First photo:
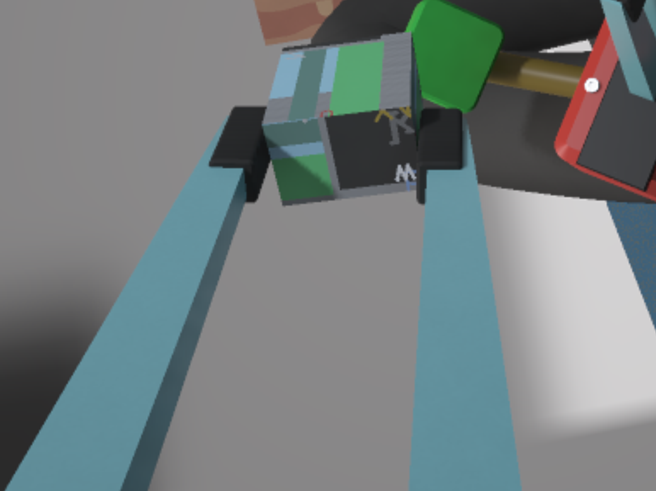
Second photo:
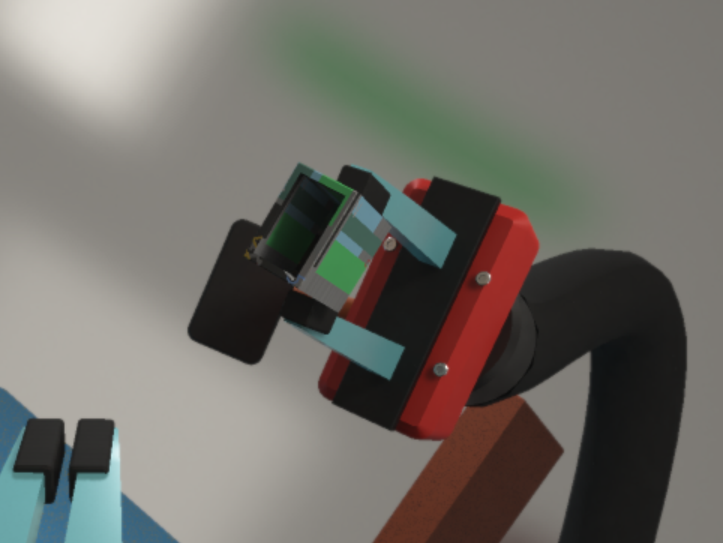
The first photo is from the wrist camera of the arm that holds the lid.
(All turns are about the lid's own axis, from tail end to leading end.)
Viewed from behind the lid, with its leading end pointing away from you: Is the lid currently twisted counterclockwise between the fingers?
yes

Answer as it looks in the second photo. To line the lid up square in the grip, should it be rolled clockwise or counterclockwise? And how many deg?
counterclockwise, 8°
